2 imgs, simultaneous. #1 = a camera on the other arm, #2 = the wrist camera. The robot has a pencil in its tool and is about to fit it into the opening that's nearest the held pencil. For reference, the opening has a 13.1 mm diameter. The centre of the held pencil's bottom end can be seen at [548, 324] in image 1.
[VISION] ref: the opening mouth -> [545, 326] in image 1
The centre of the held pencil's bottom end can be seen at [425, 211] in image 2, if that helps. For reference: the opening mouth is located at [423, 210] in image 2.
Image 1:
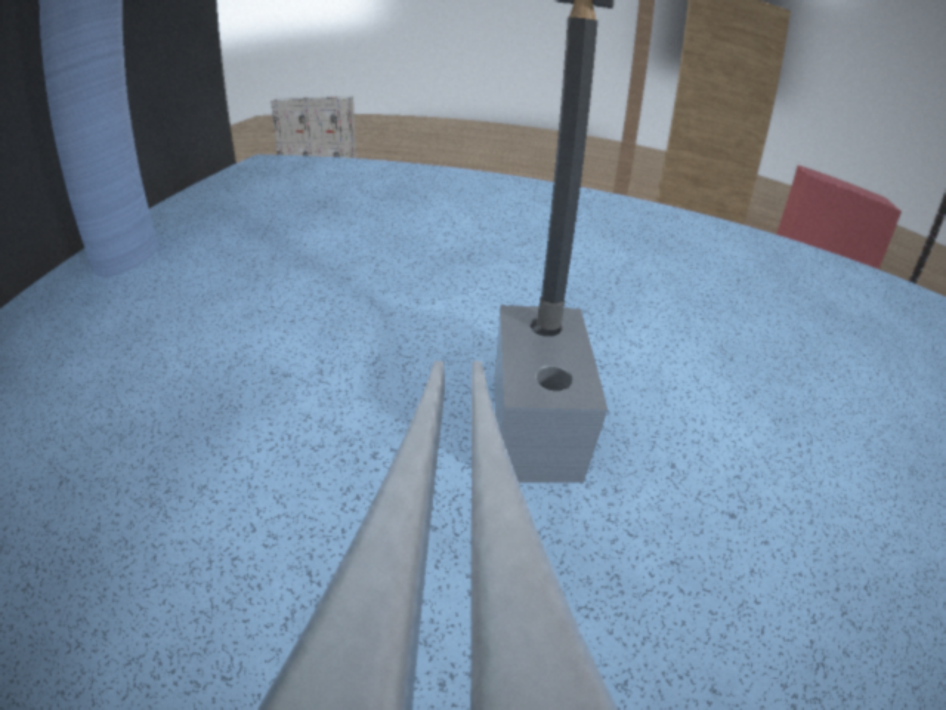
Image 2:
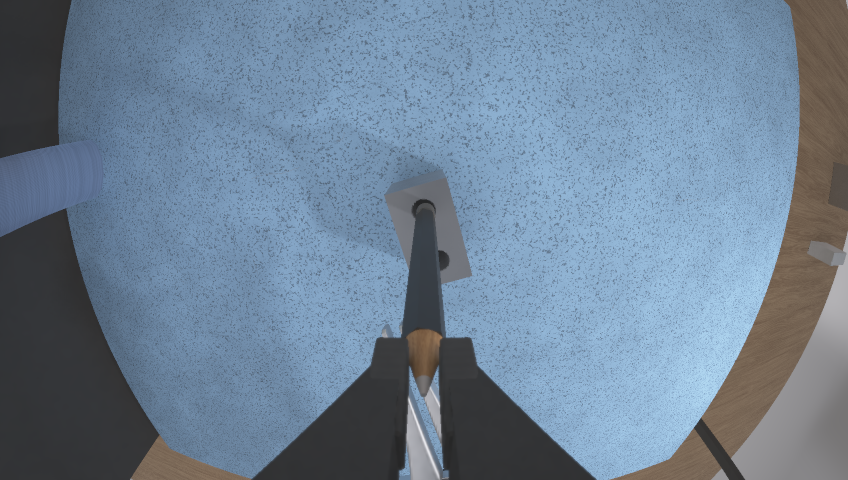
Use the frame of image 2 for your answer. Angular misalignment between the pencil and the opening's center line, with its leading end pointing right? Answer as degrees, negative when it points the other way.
0
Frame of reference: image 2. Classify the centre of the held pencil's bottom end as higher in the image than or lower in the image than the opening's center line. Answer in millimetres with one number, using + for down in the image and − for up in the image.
0.0
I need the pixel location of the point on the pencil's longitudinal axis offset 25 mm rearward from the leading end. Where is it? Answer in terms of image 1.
[556, 271]
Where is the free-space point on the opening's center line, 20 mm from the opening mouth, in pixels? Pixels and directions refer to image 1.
[551, 284]
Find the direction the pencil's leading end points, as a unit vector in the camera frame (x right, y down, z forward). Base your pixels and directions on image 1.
[-0.02, 0.77, 0.63]
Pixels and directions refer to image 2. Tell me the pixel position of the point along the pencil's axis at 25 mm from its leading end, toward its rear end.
[425, 223]
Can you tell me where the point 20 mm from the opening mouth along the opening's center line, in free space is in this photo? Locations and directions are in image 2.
[423, 220]
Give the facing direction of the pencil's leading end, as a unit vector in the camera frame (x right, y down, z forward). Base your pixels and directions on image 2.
[0.01, -0.32, 0.95]
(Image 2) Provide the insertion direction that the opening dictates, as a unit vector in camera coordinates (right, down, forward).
[0.00, -0.32, 0.95]
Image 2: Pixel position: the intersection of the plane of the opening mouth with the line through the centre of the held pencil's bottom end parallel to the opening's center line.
[425, 210]
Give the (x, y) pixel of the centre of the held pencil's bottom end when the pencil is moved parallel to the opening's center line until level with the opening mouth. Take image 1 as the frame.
[548, 327]
